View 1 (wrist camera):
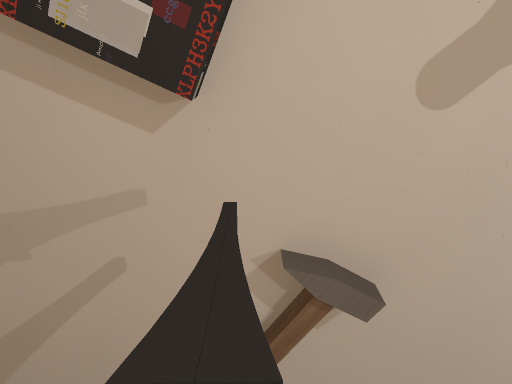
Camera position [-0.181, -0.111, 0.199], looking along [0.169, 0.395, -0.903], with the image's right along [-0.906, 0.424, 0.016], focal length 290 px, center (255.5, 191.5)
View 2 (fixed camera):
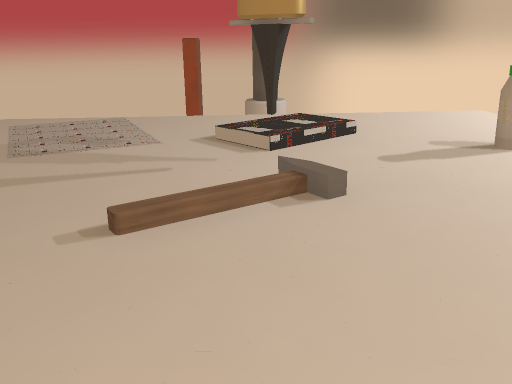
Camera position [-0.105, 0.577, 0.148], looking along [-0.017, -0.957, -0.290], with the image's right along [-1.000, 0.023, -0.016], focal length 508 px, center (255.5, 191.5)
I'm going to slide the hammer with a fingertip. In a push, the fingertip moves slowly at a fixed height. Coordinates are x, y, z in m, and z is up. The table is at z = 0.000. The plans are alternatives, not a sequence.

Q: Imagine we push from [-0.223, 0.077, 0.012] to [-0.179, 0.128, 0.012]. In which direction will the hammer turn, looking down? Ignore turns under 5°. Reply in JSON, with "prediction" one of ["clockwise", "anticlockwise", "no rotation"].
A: {"prediction": "clockwise"}

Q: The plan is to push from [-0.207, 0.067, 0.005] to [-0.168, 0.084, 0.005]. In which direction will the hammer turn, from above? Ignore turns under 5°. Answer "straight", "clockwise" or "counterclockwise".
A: straight

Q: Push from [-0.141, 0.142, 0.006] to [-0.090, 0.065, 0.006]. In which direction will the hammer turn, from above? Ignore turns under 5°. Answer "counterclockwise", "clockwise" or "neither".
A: clockwise

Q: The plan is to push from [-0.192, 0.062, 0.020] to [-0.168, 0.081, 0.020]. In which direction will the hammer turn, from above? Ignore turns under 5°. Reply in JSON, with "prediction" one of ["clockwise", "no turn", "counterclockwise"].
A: {"prediction": "no turn"}

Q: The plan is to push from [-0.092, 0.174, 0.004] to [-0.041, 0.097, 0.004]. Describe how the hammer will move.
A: It slides, and turns clockwise by about 35° (seen from above).

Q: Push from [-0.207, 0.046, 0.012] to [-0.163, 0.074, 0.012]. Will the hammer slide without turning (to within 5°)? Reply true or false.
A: false

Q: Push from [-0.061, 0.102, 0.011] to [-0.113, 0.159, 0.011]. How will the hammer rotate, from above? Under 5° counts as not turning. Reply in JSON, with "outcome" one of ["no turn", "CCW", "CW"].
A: {"outcome": "CCW"}
